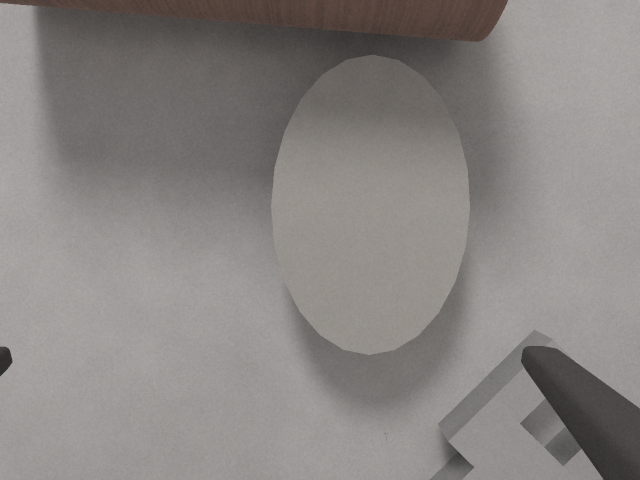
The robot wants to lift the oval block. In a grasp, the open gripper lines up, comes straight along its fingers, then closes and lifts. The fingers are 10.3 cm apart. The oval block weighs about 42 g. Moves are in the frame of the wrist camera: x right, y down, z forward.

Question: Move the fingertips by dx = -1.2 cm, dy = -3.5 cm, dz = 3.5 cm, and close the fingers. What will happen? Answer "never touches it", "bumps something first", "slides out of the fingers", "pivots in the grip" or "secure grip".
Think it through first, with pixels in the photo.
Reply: Open fingertips: (55, 197) and (421, 198)
Their height above the table: 0.8 cm
Way in: a finger hits the oval block at (430, 211).
Answer: bumps something first
